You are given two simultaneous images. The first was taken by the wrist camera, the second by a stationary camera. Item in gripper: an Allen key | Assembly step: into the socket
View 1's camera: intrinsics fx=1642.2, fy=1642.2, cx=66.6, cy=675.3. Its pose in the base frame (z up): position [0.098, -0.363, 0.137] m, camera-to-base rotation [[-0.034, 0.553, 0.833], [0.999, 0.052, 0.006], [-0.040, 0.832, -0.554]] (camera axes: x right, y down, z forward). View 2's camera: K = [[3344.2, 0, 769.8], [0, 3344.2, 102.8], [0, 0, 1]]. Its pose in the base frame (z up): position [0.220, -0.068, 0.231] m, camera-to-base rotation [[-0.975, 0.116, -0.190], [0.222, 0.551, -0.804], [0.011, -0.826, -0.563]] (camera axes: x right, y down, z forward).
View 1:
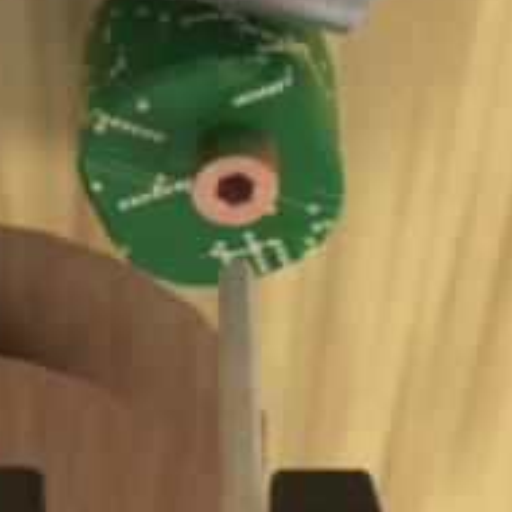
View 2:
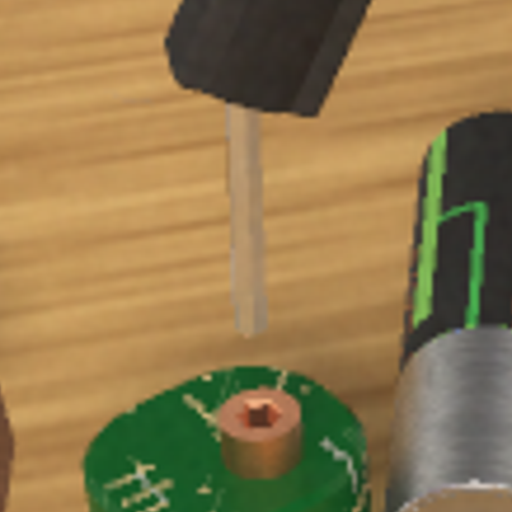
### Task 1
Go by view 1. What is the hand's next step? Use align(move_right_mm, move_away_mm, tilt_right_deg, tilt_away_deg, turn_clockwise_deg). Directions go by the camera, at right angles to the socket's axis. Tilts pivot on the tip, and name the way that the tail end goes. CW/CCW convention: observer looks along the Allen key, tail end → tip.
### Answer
align(0.0, 0.0, 0, 3, -23)
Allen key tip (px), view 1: (236, 271)
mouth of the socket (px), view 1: (234, 191)
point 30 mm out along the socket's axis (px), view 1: (240, 410)
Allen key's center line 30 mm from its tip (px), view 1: (243, 498)
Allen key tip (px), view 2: (251, 327)
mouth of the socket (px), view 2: (259, 414)
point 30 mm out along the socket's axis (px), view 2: (237, 184)
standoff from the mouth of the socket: 11.7 mm
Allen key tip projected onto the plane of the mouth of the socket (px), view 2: (259, 414)
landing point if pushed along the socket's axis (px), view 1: (234, 191)
